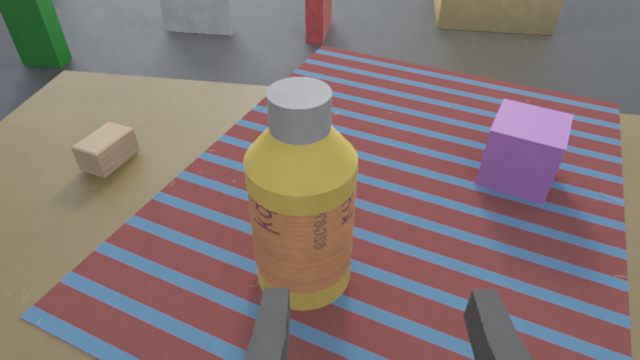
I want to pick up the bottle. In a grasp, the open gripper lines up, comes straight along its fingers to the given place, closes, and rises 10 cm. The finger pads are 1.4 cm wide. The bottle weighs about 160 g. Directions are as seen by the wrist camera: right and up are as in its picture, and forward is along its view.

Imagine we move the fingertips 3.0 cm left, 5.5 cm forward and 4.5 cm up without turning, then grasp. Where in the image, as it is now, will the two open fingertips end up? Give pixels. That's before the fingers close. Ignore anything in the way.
(227, 162) and (355, 163)

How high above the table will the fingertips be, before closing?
9.6 cm

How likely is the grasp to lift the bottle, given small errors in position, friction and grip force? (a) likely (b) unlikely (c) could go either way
b

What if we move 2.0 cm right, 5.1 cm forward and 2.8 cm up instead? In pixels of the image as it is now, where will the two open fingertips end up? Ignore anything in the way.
(345, 202) and (475, 203)

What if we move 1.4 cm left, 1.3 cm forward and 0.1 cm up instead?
(249, 288) and (411, 289)
